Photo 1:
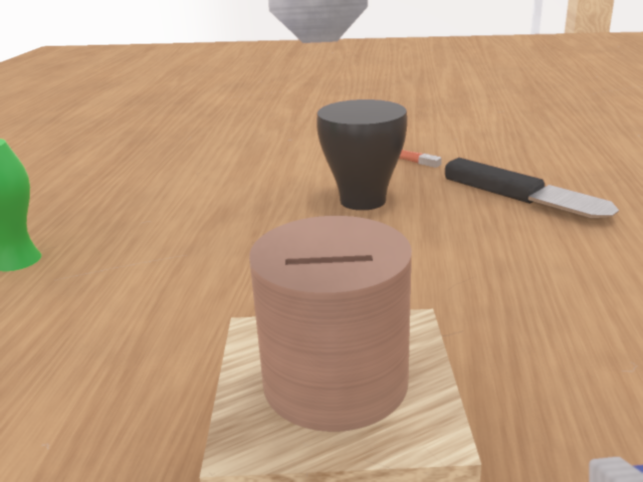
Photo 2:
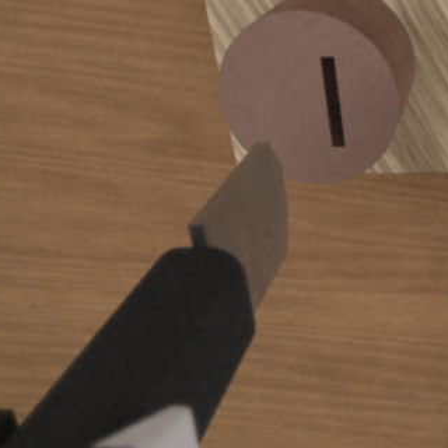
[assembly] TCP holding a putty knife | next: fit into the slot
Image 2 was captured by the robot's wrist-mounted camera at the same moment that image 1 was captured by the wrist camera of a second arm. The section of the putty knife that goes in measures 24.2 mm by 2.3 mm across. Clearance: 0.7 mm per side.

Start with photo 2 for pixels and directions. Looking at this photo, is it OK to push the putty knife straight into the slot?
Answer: Yes. It's lined up and straight, so slide it straight in.
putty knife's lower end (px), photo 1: (320, 42)
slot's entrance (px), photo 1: (328, 259)
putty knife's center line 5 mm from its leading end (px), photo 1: (319, 21)
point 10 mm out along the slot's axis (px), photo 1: (327, 229)
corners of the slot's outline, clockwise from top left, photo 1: (285, 258), (371, 255), (372, 261), (285, 264)
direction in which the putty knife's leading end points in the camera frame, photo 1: [0.04, 0.89, 0.45]
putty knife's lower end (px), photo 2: (282, 184)
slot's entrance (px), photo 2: (333, 103)
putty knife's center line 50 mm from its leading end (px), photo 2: (206, 300)
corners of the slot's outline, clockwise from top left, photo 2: (320, 57), (333, 57), (345, 147), (332, 147)
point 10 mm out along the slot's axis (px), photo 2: (326, 113)
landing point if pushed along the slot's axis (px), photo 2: (334, 102)
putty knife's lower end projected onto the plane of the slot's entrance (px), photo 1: (329, 260)
